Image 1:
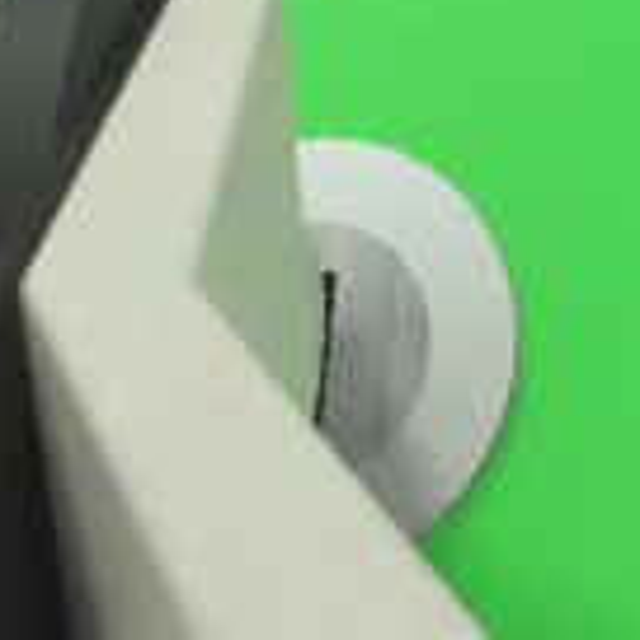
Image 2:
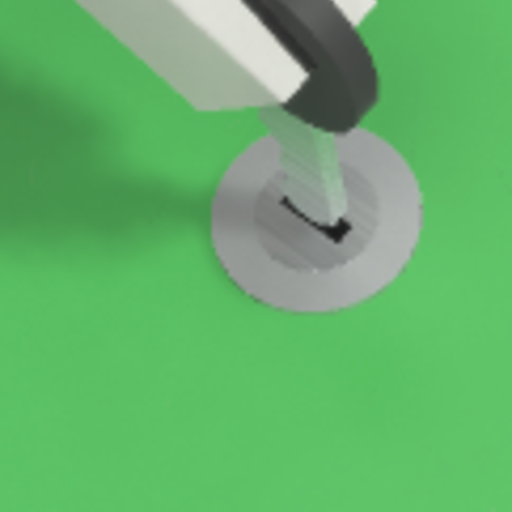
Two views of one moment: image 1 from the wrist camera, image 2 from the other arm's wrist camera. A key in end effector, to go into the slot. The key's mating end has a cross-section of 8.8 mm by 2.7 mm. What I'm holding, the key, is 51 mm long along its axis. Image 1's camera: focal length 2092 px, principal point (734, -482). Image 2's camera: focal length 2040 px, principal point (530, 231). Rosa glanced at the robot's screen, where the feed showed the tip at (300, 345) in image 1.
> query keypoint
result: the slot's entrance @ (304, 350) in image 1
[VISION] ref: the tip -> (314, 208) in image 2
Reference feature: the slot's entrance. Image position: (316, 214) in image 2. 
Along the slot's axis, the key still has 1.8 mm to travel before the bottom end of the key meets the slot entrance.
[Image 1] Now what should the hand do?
It's lined up and straight, so guide it straight in.
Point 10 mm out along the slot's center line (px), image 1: (266, 318)
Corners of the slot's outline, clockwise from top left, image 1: (288, 270), (337, 270), (321, 433), (270, 433)
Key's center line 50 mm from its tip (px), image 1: (18, 106)
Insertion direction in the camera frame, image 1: [0.03, 0.52, 0.85]
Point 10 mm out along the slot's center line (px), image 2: (306, 174)
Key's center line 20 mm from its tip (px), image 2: (294, 123)
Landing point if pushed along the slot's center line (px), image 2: (315, 215)
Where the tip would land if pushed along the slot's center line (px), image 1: (306, 350)
